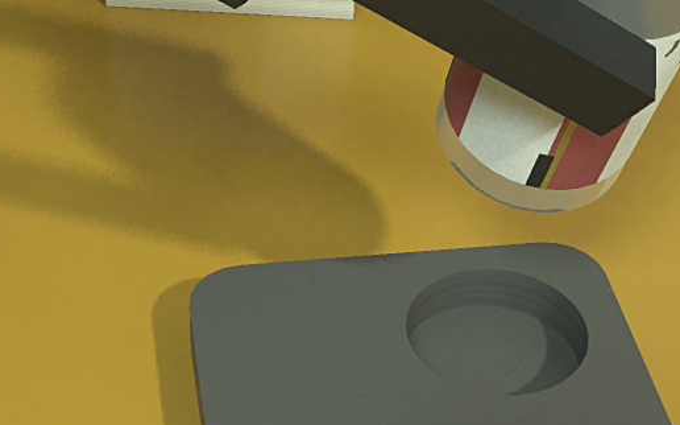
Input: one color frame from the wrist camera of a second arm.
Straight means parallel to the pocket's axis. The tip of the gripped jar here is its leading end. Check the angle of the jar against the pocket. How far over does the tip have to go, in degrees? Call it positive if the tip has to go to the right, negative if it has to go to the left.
+10°
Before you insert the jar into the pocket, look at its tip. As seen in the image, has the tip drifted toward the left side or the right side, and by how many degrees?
The left side, 10 degrees
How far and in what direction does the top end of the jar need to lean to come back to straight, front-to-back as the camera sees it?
16° away from the camera
